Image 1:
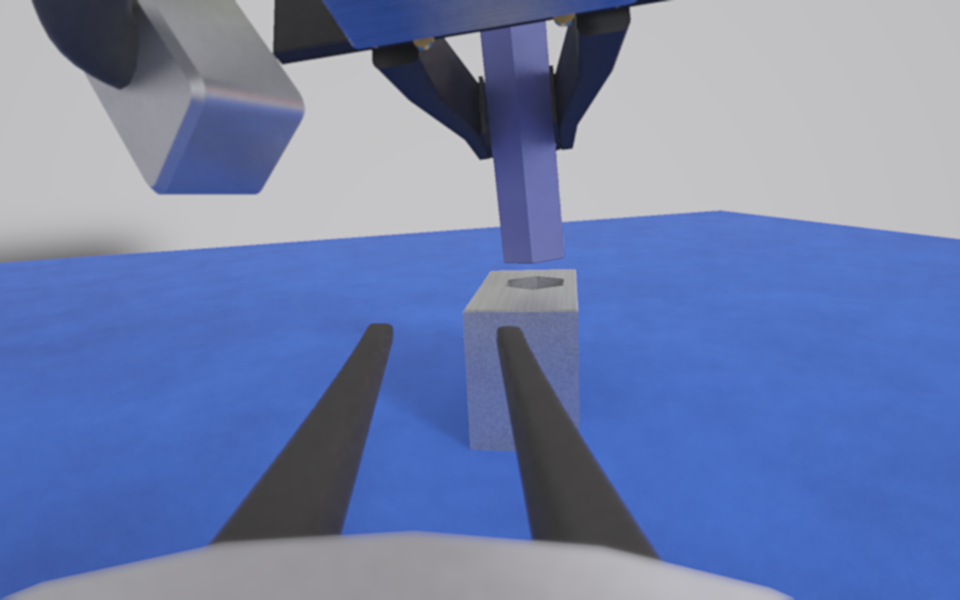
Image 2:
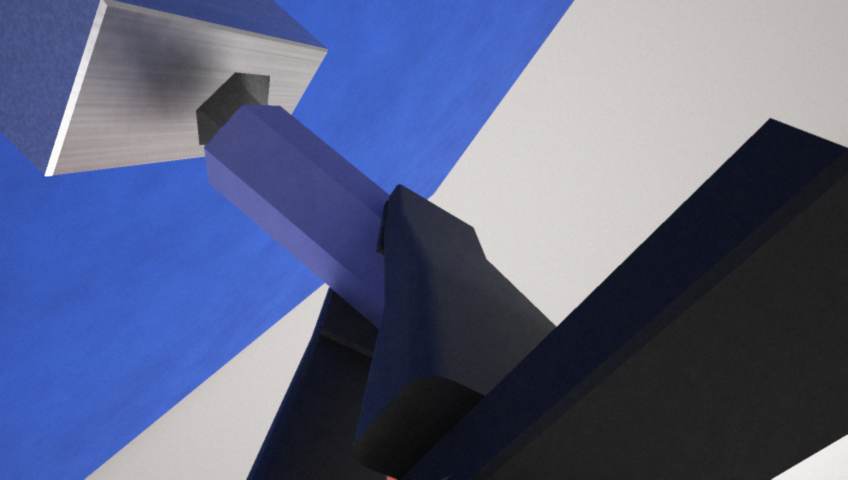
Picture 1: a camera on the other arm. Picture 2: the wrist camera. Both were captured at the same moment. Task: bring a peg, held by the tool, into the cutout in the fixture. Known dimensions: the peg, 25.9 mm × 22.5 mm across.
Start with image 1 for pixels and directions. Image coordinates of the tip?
[534, 258]
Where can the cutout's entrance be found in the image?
[534, 282]
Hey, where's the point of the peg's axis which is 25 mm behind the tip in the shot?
[528, 192]
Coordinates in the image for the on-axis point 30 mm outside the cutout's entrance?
[532, 207]
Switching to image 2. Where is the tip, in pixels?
[242, 142]
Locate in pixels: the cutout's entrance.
[235, 110]
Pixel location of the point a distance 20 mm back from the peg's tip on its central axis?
[302, 192]
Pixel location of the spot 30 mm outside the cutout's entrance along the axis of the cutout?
[316, 185]
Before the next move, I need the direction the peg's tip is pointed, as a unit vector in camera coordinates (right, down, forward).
[-0.77, -0.63, 0.10]
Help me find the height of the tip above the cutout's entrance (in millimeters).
11.2
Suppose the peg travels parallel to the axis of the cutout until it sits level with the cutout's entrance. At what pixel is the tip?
[211, 112]
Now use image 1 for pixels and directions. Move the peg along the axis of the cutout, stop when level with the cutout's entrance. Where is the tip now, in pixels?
[535, 286]
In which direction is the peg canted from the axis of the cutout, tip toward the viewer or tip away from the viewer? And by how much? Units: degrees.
0°
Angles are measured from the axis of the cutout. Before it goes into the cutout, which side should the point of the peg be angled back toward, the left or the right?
It should be angled back toward the left.
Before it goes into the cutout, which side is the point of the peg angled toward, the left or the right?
It's angled toward the right.
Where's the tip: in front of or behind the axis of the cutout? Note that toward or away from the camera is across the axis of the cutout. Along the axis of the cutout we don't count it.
in front
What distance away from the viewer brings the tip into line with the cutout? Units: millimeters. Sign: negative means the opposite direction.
8.0
